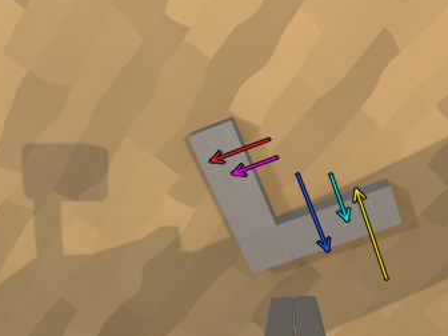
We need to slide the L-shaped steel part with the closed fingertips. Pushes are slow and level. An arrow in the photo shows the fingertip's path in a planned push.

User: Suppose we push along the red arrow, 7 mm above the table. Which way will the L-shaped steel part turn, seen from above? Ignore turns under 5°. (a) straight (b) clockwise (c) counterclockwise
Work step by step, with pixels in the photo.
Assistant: The push goes from [269, 139] to [211, 160].
In the photo, it goes mostly left.
The center of mass is at [285, 208].
The push's line passes above the center of mass.
Pushing left, above the center of mass, turns it counterclockwise.
Answer: c
